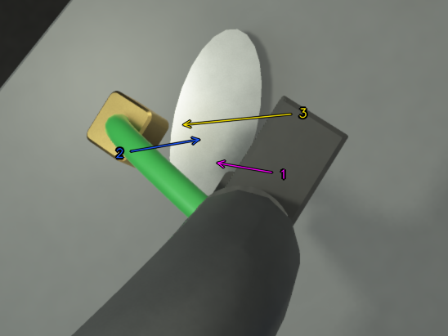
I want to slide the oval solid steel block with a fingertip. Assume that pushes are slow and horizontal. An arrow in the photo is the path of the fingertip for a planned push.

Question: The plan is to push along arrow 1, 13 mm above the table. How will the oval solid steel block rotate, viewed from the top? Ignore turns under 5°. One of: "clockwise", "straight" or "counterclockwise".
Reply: clockwise

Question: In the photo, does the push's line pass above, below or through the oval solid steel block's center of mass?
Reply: Below it

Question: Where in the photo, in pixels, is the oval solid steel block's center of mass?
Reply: [216, 120]

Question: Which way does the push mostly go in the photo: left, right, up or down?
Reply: left
